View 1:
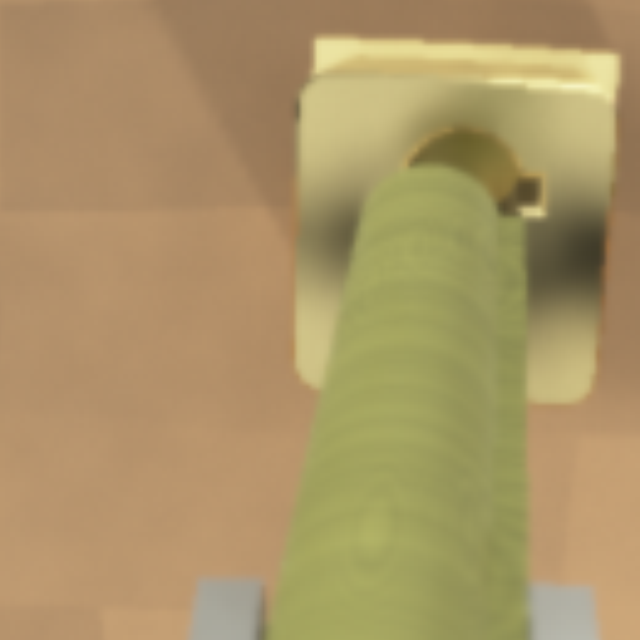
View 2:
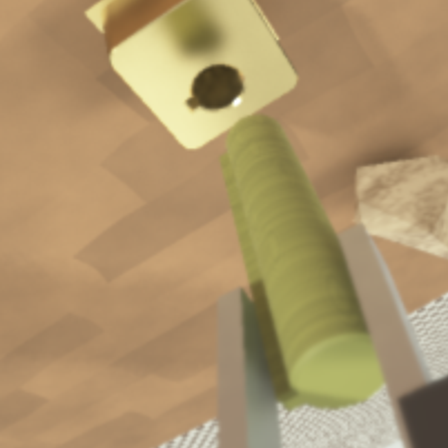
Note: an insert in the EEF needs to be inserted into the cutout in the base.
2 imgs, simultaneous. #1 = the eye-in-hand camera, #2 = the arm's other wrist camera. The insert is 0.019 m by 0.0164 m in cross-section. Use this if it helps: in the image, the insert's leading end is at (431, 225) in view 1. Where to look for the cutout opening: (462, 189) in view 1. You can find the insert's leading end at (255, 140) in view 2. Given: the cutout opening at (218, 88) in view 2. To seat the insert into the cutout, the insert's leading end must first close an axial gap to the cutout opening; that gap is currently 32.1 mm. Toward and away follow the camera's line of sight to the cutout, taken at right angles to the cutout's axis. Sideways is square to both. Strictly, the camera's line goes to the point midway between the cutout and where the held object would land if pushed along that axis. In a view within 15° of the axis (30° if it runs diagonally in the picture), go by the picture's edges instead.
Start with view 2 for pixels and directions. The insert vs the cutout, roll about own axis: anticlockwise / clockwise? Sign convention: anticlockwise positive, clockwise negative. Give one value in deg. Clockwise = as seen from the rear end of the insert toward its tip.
+1
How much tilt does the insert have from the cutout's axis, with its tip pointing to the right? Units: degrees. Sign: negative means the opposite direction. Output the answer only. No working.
+2
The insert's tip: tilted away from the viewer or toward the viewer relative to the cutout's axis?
Away
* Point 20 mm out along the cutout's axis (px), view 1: (458, 214)
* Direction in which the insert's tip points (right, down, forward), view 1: [0.05, -0.66, 0.75]
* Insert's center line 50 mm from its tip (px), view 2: (292, 236)
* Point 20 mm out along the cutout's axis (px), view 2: (234, 121)
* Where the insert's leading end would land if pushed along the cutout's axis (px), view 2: (227, 85)
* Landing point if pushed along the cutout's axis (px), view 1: (442, 183)
